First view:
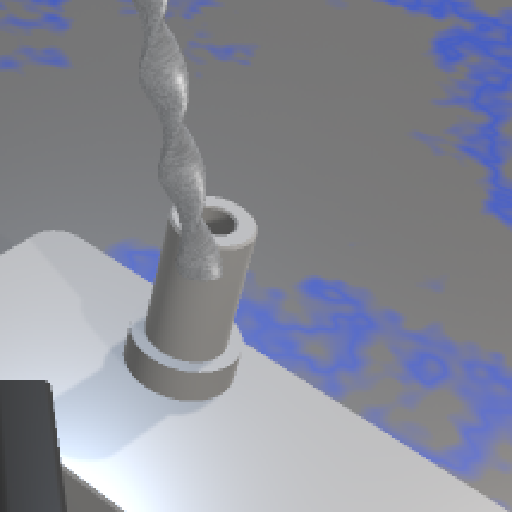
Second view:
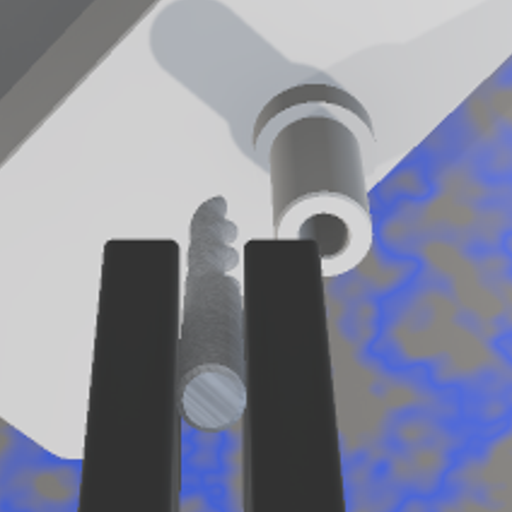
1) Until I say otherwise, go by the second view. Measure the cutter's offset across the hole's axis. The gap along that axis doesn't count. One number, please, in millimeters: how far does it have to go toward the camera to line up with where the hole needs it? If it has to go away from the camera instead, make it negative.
-3.7 mm
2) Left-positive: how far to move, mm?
-12.5 mm
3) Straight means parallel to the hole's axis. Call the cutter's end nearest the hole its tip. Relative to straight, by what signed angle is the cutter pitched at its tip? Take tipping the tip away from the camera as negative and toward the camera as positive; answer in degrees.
-19.0°
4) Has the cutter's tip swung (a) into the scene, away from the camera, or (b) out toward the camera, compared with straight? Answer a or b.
a
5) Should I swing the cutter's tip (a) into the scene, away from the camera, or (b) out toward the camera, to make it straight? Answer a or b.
b
